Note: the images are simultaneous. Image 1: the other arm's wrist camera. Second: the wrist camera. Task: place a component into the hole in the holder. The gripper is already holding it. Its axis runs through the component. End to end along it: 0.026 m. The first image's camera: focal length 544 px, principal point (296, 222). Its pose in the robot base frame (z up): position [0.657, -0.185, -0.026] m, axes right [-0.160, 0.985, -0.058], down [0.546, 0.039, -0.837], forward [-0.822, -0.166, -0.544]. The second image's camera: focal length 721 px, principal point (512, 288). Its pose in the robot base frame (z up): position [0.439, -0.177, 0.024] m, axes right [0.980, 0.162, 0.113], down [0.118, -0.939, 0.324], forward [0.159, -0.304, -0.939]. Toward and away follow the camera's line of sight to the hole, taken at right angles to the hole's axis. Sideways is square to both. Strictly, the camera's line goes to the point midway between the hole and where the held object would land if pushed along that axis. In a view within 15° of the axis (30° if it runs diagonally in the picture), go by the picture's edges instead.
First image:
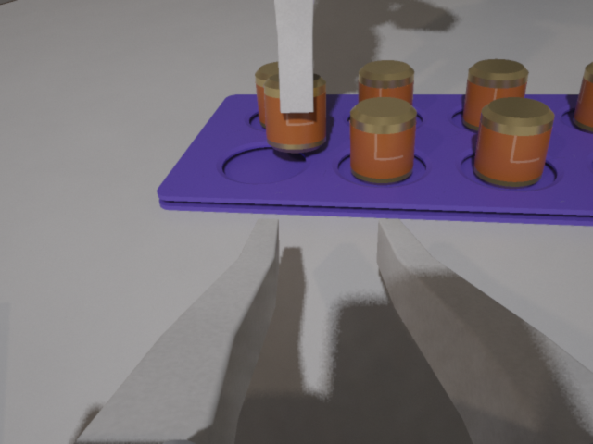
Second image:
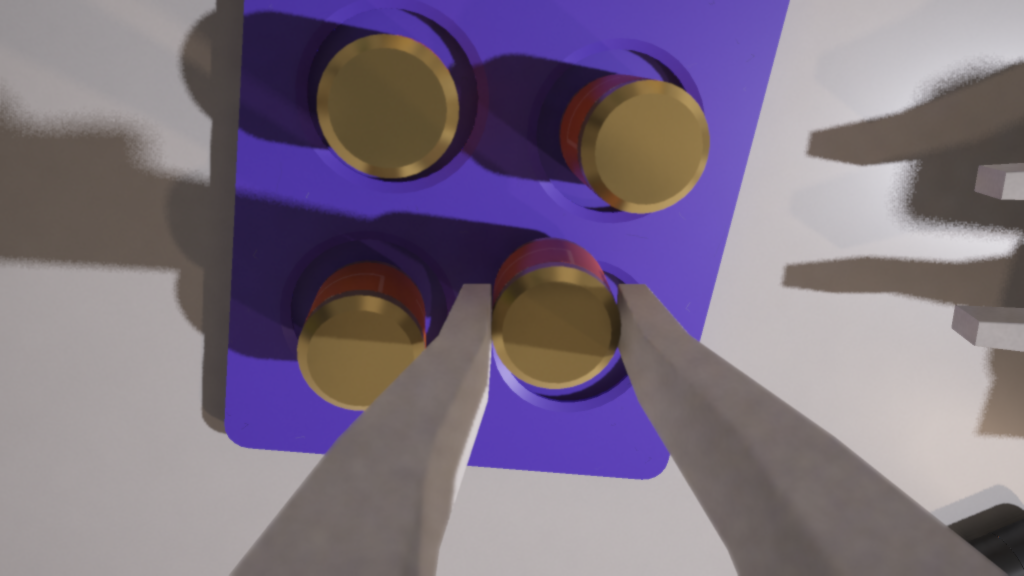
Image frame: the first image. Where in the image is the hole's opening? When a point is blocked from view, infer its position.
(263, 161)
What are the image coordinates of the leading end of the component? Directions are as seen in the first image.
(296, 144)
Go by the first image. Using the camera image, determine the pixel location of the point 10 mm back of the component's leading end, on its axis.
(295, 119)
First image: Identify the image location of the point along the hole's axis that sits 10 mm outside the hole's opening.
(261, 136)
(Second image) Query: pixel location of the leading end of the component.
(549, 289)
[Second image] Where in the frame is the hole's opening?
(575, 338)
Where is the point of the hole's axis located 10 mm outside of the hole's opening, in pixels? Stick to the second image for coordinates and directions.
(584, 357)
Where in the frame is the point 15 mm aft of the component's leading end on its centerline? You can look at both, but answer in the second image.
(553, 313)
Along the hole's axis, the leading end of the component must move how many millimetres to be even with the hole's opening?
3 mm
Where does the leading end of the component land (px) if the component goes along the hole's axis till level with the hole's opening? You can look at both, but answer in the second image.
(547, 284)
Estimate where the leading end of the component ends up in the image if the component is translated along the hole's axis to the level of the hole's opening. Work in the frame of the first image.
(297, 151)
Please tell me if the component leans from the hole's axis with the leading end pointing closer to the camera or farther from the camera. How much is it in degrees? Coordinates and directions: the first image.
6.4° closer
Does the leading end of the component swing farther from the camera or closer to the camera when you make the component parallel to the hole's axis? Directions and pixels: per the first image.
farther
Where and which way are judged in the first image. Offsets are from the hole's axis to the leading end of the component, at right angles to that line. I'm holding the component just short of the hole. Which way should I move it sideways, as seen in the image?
Left.
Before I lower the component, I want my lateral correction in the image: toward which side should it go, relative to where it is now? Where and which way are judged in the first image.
The left.
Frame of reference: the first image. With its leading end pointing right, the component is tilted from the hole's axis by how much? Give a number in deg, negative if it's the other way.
-2.2
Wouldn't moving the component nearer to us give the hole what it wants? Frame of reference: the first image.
Yes
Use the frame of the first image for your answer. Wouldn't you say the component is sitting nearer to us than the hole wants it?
No
